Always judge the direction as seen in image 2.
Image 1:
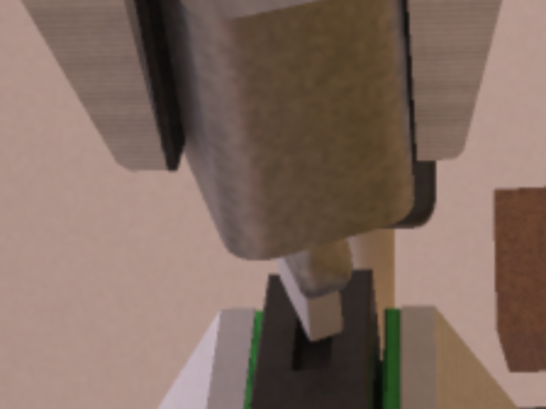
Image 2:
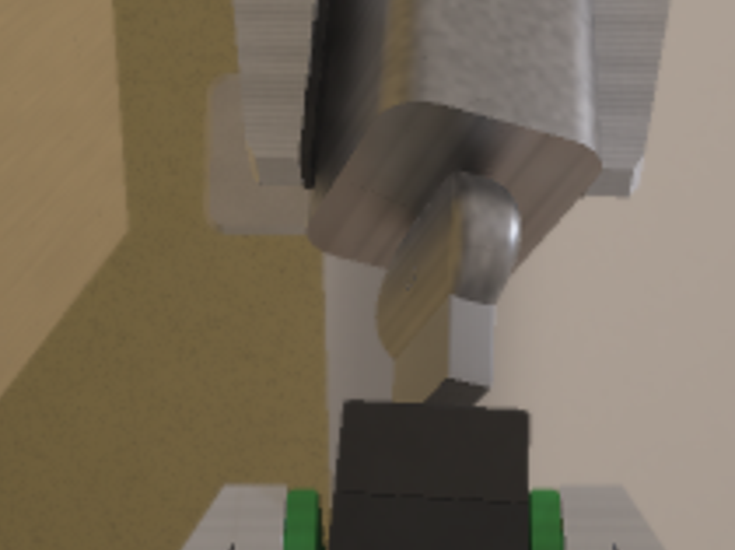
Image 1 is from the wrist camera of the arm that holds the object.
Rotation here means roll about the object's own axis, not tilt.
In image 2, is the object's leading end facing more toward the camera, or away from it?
toward
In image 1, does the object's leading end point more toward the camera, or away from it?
away
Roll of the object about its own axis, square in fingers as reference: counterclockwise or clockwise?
clockwise
